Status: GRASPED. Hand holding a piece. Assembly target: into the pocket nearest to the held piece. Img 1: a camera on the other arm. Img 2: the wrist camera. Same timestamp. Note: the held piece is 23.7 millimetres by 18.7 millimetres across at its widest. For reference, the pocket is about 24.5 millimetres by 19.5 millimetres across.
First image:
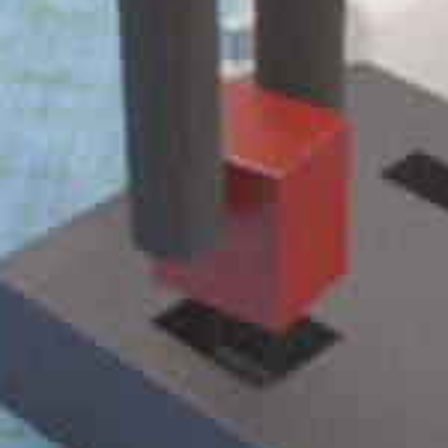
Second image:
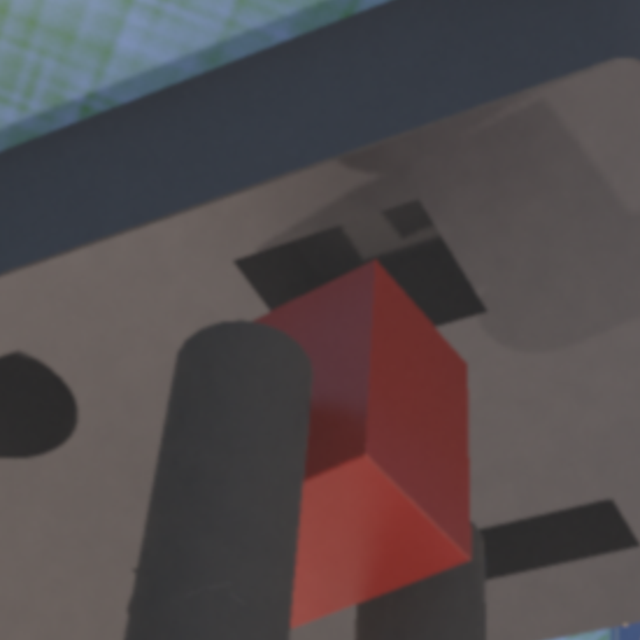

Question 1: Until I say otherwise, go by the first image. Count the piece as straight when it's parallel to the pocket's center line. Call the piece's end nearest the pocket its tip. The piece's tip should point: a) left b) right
a
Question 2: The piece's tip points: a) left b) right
b
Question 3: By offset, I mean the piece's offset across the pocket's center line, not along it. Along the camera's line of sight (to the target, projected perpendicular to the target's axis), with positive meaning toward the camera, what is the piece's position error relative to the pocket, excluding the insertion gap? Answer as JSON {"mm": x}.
{"mm": 2.1}
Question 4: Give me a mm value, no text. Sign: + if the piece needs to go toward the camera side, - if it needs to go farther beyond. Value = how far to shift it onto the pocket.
-2.1
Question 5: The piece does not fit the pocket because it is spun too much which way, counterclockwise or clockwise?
counterclockwise
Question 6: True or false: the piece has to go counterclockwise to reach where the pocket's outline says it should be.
False.
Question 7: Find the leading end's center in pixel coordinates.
(249,277)
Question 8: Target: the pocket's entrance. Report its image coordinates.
(245,329)
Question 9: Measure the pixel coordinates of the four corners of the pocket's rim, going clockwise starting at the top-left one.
(147,321), (230,270), (345,336), (262,393)
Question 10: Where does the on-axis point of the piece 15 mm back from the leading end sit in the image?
(248,196)
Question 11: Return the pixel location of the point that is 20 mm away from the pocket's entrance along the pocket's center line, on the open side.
(250,226)
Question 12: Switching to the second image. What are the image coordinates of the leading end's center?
(335,353)
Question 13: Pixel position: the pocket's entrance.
(361,286)
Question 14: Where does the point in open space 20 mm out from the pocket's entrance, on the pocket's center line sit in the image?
(347,413)
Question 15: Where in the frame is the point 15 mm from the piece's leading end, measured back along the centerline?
(328,452)
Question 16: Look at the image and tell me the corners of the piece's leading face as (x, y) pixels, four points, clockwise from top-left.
(203,343), (375,258), (467,363), (300,438)
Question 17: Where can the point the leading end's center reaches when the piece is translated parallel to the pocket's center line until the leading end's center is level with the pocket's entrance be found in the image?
(344,281)
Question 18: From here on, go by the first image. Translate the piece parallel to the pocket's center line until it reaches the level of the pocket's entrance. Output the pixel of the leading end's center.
(246,337)
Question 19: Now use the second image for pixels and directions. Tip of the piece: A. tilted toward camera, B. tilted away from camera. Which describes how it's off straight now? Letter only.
B
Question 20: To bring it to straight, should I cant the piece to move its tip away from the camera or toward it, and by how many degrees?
Tip toward the camera, 3°
